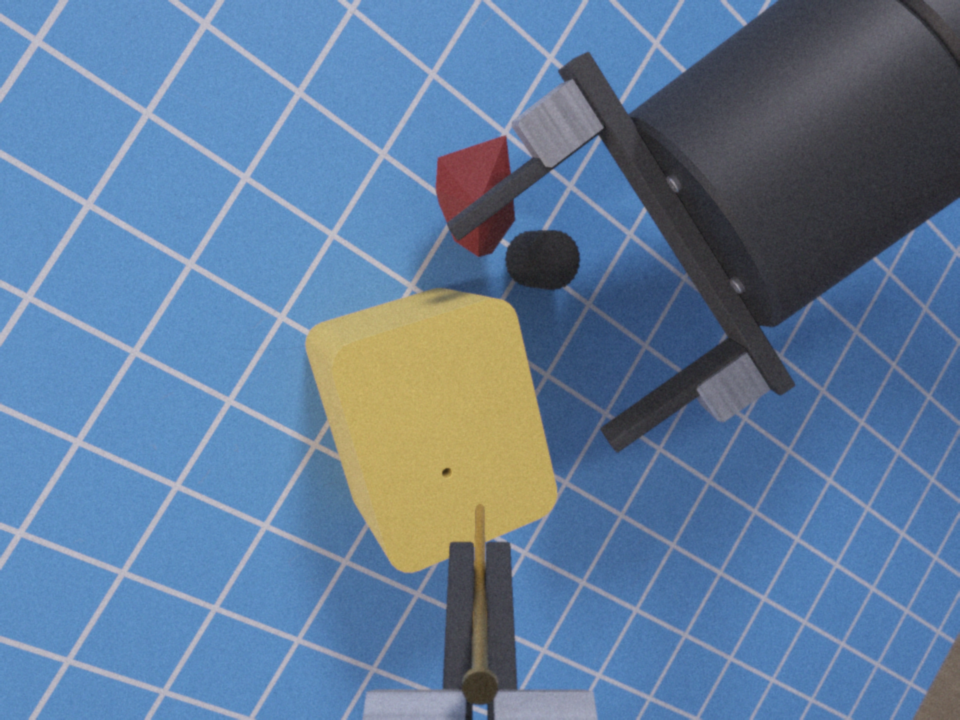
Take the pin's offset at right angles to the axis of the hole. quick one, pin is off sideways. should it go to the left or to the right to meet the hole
to the right

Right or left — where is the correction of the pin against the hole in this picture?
Right

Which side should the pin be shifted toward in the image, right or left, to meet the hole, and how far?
Right, 1.1 mm

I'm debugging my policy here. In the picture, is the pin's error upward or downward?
Upward

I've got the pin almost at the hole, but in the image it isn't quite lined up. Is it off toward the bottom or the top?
top

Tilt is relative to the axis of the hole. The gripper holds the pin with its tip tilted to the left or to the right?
The tip is tilted to the right.

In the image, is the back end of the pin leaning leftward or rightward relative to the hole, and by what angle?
Leftward, 22°
